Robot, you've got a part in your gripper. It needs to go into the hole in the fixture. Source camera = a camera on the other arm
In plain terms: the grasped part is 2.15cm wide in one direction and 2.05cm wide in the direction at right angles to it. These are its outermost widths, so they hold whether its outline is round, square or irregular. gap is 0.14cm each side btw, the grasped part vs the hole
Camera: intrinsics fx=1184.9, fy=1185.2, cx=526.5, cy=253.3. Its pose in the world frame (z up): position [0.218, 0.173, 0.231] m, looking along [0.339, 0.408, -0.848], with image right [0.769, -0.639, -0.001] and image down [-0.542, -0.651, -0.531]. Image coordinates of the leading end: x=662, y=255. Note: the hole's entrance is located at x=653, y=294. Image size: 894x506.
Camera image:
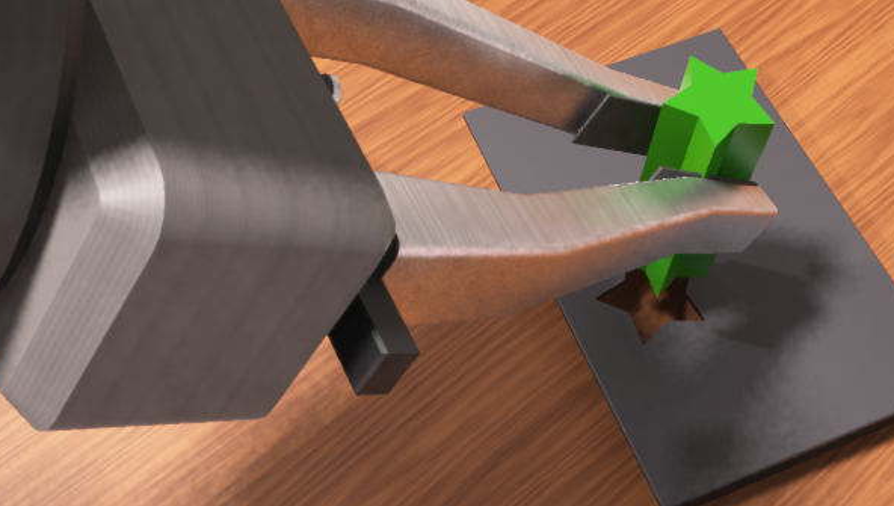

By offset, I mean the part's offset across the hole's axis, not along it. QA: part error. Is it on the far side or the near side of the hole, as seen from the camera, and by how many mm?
Far side, 5.0 mm
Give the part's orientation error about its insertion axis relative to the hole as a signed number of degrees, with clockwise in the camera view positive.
-3.7°
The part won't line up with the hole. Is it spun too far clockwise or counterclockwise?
It's spun 3.7° too far counterclockwise.
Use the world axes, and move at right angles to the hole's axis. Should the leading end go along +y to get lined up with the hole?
no
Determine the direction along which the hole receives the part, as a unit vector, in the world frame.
[0.00, 0.00, -1.00]
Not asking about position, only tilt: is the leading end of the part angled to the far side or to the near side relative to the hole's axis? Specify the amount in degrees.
far side, 1.5 degrees
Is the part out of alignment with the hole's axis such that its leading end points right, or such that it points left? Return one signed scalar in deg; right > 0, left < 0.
-5.1
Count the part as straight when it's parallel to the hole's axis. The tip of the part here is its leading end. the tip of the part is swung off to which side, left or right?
left
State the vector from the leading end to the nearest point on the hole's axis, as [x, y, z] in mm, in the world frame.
[-4.3, -2.6, 0.0]
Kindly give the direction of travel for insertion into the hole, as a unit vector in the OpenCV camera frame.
[0.00, 0.53, 0.85]
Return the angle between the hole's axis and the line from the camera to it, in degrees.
30.6 degrees
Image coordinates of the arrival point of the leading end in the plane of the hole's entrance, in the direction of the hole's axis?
x=658, y=277
